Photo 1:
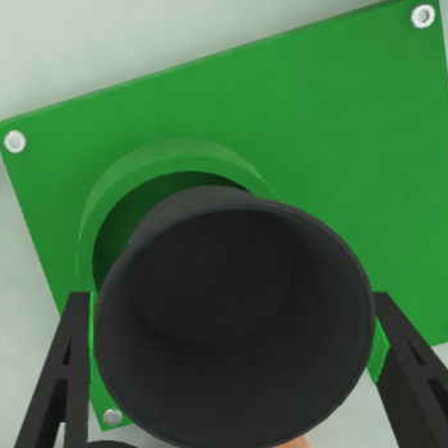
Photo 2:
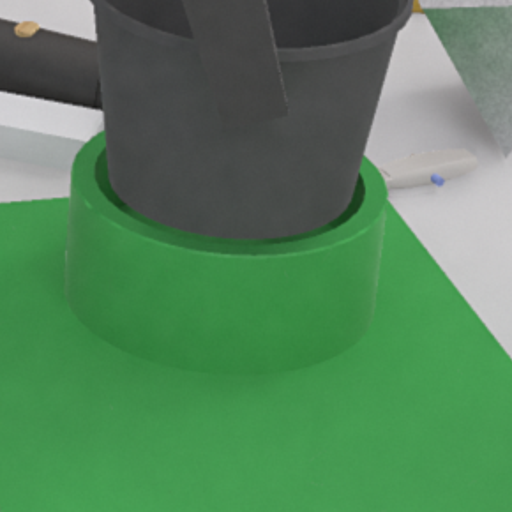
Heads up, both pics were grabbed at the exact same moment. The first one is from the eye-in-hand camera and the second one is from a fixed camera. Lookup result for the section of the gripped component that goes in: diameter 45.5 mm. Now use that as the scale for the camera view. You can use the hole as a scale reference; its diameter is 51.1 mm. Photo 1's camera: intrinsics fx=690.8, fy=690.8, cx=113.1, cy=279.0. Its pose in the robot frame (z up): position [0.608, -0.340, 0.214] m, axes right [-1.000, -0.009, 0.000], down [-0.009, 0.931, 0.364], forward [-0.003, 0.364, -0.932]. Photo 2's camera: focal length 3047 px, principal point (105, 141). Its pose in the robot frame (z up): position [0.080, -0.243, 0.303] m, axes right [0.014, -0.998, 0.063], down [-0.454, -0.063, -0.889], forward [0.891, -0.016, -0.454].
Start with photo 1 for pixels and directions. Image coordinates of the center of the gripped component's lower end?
(209, 269)

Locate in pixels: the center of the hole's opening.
(186, 264)

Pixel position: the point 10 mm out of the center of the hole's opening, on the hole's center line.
(190, 278)

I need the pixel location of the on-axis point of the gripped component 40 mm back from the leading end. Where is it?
(233, 335)

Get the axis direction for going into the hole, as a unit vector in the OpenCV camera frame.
[0.00, -0.36, 0.93]

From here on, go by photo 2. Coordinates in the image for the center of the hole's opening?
(229, 178)

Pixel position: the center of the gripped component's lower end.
(230, 180)

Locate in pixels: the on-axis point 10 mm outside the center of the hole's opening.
(234, 131)

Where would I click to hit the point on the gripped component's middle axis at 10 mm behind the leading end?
(234, 132)

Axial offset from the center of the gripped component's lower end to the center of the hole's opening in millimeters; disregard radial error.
2.7 mm

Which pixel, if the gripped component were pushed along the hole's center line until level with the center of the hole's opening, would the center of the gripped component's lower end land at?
(229, 192)

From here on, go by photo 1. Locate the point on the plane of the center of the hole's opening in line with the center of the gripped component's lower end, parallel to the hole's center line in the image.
(207, 265)

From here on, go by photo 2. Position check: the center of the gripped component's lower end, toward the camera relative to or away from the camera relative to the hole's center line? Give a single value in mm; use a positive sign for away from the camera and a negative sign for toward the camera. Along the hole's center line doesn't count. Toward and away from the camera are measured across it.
-5.7

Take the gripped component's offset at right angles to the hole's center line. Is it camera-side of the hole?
Yes.
